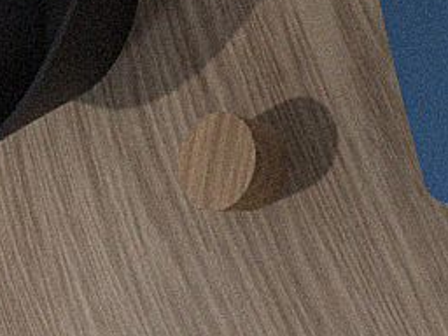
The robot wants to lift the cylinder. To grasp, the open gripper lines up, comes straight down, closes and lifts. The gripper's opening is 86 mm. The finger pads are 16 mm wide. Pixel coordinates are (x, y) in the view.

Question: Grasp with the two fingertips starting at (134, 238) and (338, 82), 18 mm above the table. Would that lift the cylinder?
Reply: Yes
